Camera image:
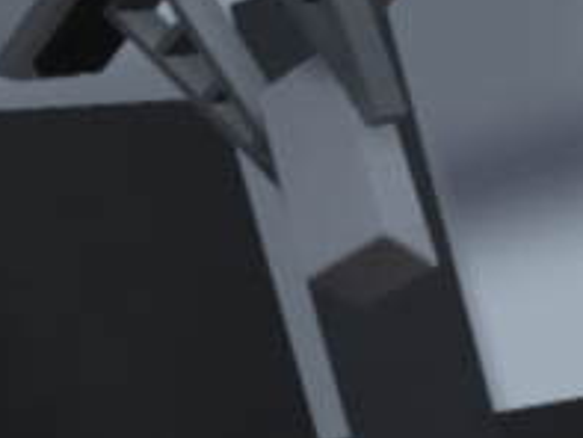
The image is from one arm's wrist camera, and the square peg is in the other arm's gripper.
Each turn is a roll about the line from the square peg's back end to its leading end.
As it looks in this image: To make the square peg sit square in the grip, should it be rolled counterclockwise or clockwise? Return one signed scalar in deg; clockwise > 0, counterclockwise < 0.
-16

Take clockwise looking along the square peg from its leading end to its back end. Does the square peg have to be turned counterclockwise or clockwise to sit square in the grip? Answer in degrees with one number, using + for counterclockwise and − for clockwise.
+16

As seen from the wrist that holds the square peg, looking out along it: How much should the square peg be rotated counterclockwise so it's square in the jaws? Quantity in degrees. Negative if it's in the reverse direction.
-16
